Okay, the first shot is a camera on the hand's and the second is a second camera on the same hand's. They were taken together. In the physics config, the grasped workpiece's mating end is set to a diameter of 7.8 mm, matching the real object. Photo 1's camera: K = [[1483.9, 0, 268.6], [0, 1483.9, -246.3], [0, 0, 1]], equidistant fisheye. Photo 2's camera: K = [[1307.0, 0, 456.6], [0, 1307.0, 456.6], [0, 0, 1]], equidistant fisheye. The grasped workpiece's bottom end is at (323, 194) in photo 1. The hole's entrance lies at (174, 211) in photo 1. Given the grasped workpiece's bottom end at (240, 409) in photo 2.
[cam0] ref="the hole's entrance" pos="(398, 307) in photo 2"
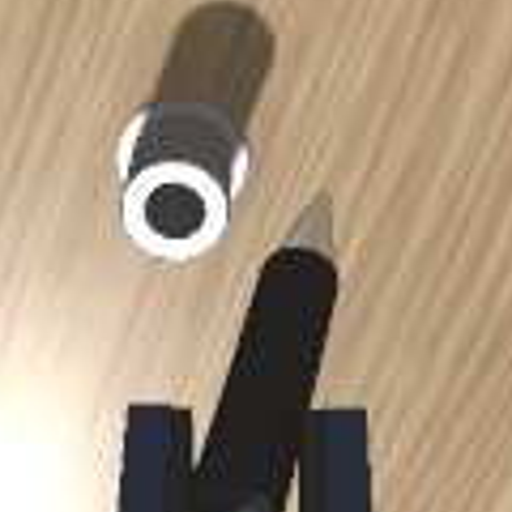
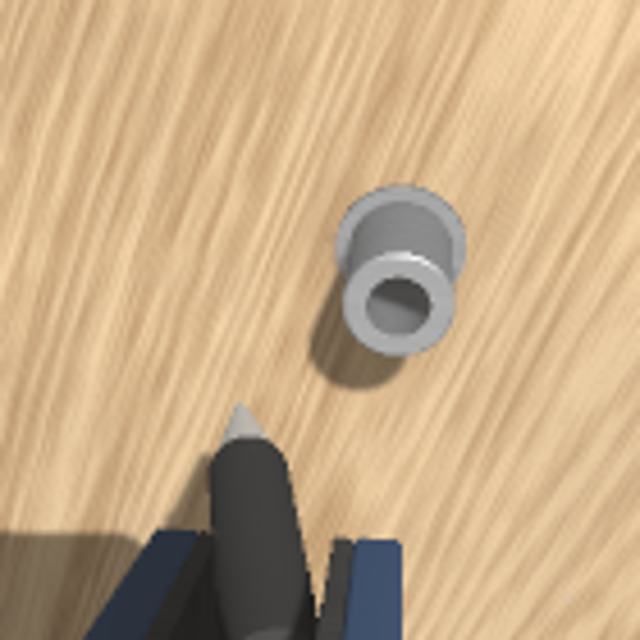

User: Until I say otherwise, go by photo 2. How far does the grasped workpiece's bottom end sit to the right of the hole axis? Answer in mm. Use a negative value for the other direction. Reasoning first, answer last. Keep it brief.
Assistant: Tip at (240, 409), hole at (398, 307)
Gap along the axis ≈ 13.5 mm
Pushed straight in, it lands at (252, 358)
Its miss has a component of 136.3 px to the left
Scale that way ≈ 7.78 px/mm
Offset = 136.3 / 7.78 = 17.5 mm
Answer: -17.5
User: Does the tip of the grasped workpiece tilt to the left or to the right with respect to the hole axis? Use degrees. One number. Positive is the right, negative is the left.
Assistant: -9
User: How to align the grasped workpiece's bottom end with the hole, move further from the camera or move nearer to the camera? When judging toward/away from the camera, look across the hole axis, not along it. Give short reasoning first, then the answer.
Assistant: Photo 2: tip at (240, 409), hole at (398, 307)
Photo 1: tip at (323, 194), hole at (174, 211)
Let g be the gap along the axis, d the offset away from photo 2's camera, and s the offset to the right in photo 2
s ≈ -17.5 mm
In photo 2 it looks 13.0 mm out along the axis: 0.42 g + 0.9 d + 0.11 s = 13.0
In photo 1 it looks -4.6 mm out along the axis: 0.39 g - 0.92 d + 0.01 s = -4.6
Solving: g = 13.2 mm, d = 10.4 mm
Answer: nearer
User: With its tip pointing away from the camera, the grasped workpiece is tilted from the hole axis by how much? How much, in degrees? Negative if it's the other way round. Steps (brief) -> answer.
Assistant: If it were straight, the grasped workpiece would be seen about 30° from end-on
It's seen about 21° from end-on
Its tail end leans 30 - 21 = 9° nearer to the camera, so its tip points further from the camera
Answer: 9
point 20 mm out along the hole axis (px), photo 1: (165, 274)
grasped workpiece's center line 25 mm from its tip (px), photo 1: (291, 308)
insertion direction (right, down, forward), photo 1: [0.00, -0.08, 1.00]
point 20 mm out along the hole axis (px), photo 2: (395, 381)
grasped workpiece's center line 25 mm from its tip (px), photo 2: (251, 495)
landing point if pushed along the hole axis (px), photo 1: (319, 155)
